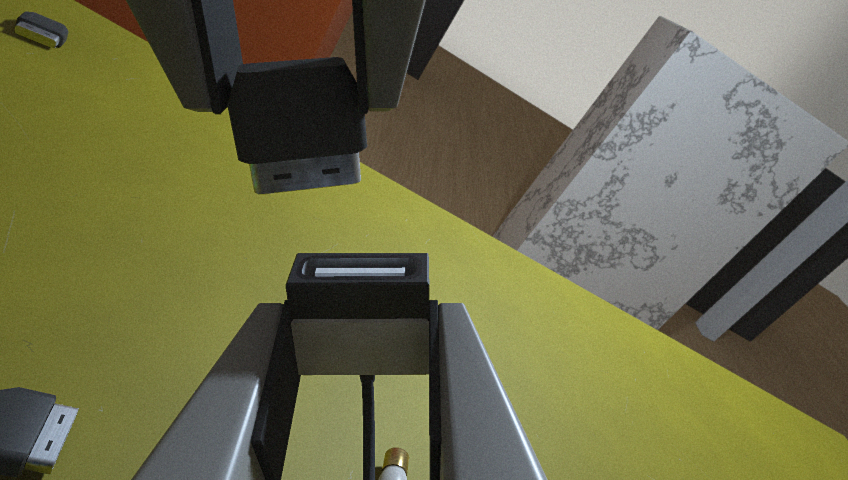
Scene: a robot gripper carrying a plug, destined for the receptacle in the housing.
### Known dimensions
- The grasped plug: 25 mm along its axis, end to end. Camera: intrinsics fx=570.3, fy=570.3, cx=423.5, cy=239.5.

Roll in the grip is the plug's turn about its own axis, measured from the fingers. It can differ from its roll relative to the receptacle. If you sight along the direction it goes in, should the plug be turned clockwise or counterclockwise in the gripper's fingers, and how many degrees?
Clockwise, 12.5 degrees
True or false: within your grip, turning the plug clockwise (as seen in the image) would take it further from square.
False
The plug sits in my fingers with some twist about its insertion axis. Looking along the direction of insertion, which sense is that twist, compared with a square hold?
Counterclockwise
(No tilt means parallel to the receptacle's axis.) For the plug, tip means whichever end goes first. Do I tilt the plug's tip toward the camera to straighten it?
No.
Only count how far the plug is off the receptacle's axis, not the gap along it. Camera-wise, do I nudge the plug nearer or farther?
nearer
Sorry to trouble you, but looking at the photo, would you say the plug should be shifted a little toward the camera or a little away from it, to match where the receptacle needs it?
toward
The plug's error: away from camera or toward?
Away from the camera.
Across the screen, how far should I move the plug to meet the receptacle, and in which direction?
8.8 mm to the right
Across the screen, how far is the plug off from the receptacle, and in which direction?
8.8 mm to the left
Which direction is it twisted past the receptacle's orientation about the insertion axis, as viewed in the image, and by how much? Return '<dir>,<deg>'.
counterclockwise,12.6
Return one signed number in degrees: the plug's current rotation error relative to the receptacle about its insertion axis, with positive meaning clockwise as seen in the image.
-12.6
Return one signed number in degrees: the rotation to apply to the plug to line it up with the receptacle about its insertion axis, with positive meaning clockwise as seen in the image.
12.6
